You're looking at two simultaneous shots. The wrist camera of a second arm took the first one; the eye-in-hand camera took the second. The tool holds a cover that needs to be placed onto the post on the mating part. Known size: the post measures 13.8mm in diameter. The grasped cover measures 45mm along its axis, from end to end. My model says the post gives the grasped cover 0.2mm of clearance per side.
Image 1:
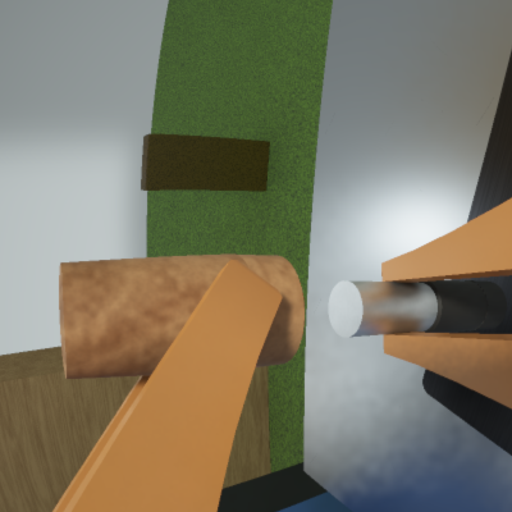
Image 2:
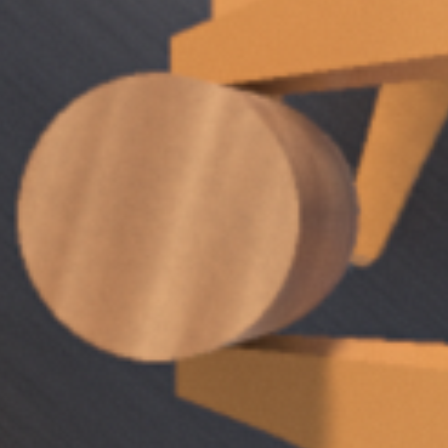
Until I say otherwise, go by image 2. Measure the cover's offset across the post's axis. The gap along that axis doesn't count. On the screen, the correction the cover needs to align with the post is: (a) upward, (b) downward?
(b) downward
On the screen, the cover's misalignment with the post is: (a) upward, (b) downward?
(a) upward
